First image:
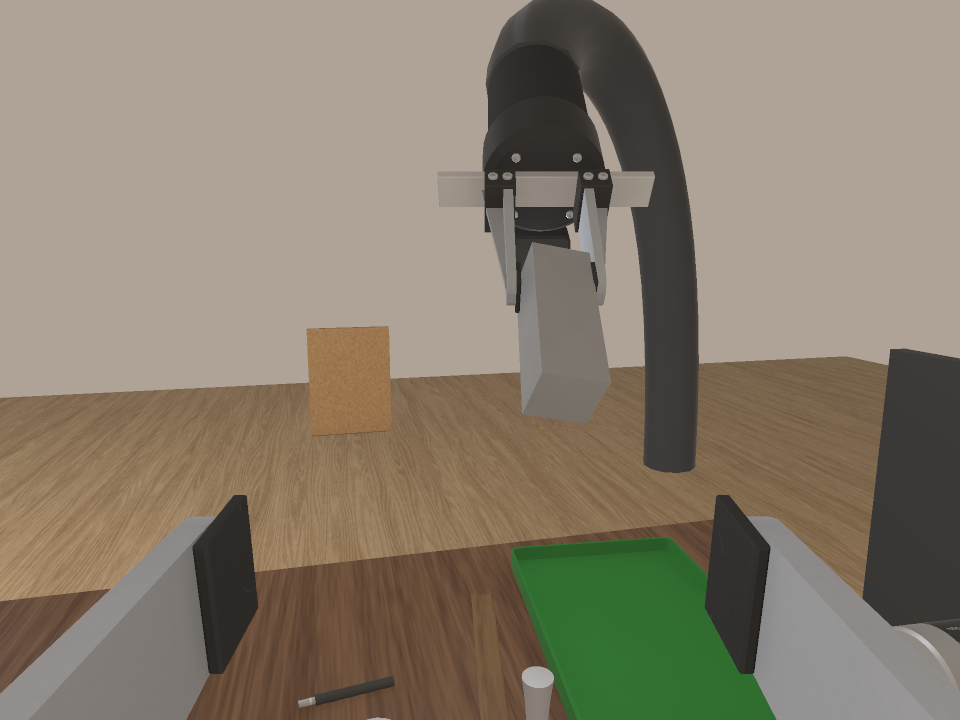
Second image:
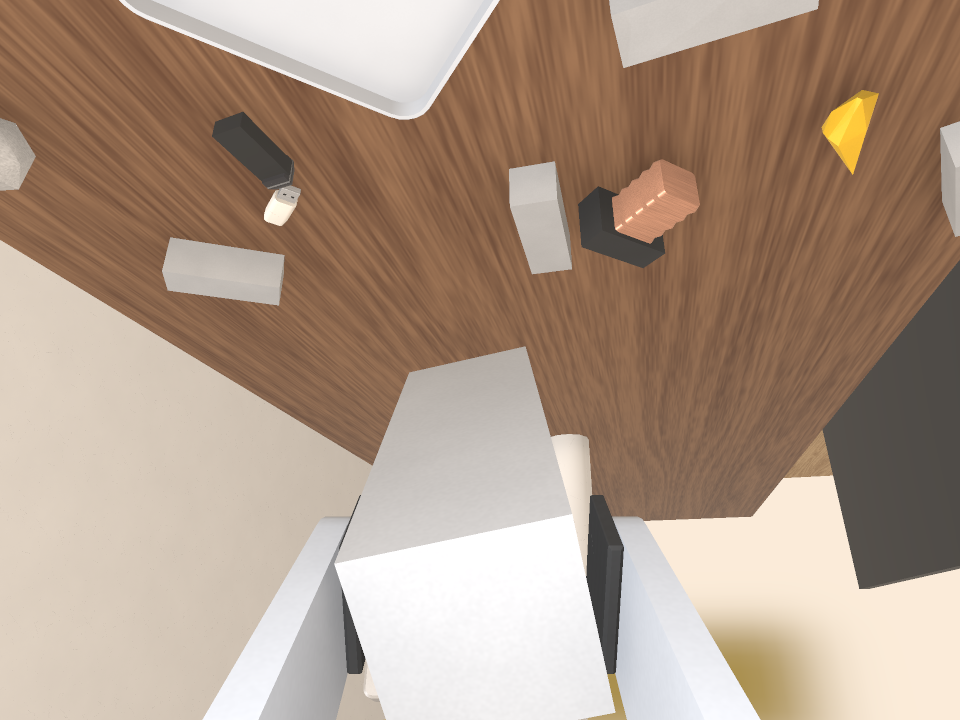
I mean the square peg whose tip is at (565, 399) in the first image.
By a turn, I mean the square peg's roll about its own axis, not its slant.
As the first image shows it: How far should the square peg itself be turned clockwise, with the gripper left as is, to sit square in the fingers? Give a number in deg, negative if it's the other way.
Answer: -13.1
